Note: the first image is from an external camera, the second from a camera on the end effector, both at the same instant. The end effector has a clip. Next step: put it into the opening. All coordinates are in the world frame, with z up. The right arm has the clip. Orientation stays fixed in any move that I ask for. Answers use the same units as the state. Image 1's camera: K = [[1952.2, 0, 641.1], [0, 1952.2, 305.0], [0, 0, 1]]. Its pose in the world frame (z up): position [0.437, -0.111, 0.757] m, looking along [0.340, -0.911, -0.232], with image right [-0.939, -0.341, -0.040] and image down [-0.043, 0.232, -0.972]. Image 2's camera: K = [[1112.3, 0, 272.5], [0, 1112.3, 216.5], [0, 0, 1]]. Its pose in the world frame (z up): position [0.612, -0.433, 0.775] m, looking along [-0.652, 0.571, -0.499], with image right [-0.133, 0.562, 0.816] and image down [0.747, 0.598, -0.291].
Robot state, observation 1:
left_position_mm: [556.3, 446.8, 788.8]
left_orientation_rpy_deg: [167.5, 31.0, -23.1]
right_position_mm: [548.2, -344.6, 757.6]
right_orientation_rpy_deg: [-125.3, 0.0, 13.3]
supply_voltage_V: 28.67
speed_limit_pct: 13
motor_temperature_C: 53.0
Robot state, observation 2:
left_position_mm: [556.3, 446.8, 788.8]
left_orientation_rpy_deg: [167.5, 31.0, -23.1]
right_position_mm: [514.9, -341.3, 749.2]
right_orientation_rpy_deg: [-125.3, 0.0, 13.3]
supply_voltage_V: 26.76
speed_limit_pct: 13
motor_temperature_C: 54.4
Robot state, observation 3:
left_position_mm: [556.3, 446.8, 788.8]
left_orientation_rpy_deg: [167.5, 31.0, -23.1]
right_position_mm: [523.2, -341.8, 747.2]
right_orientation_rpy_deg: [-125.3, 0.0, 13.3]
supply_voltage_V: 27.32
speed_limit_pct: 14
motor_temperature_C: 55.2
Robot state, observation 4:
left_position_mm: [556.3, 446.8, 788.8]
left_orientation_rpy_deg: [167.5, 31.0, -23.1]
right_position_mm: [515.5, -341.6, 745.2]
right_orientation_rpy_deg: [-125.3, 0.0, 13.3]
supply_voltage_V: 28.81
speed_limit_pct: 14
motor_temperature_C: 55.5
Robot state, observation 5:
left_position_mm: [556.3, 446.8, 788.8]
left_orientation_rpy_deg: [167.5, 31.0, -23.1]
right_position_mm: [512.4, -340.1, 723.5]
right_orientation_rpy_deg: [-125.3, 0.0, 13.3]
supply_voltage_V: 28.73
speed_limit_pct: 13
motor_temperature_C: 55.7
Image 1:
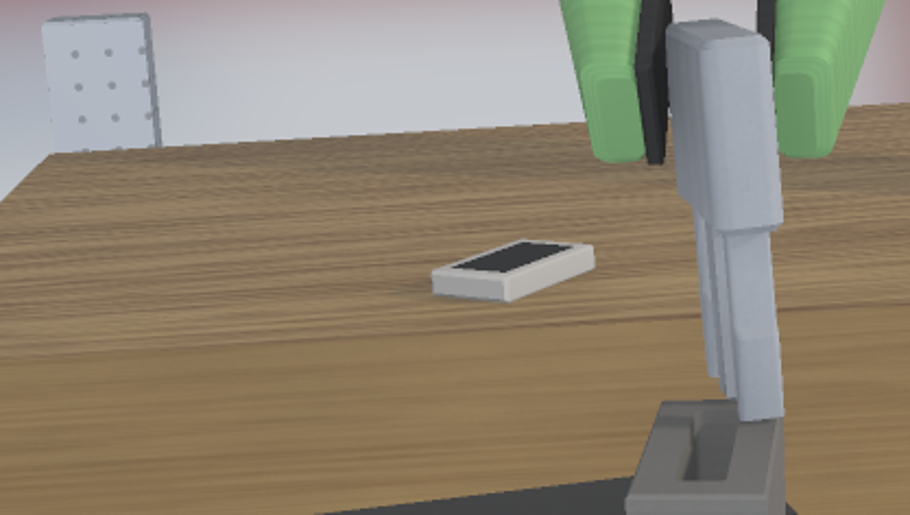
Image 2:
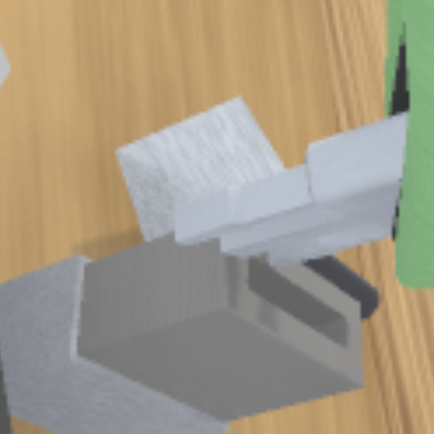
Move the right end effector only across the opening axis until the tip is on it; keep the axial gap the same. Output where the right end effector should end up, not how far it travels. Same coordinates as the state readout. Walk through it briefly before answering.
Now at [512.4, -340.1, 723.5]
Move by [-1.7, 19.6, 0.0]
x: 512.4 - 1.7 = 510.7
y: -340.1 + 19.6 = -320.5
z: 723.5 + 0.0 = 723.5
Final answer: [510.7, -320.5, 723.5]
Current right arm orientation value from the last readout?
[-125.3, 0.0, 13.3]
